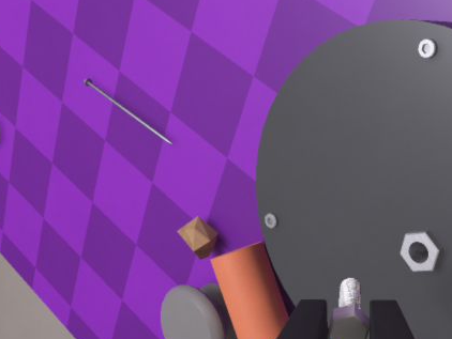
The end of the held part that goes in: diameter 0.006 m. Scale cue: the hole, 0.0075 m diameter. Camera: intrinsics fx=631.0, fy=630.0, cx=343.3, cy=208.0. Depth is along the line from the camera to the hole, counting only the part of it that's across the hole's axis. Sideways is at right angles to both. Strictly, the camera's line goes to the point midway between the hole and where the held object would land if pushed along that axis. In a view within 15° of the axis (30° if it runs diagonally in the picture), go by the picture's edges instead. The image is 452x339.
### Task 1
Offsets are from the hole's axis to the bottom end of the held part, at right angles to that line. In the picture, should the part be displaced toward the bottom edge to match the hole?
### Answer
Yes
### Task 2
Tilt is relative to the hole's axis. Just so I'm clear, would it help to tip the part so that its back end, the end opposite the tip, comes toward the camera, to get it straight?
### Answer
No
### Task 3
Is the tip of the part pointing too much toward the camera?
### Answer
No
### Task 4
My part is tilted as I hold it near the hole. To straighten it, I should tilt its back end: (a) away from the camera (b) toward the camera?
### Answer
a
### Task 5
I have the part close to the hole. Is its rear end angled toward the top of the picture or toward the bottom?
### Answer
Bottom
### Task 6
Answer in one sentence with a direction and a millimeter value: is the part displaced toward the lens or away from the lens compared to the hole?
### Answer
It is displaced 1.1 mm away from the lens.
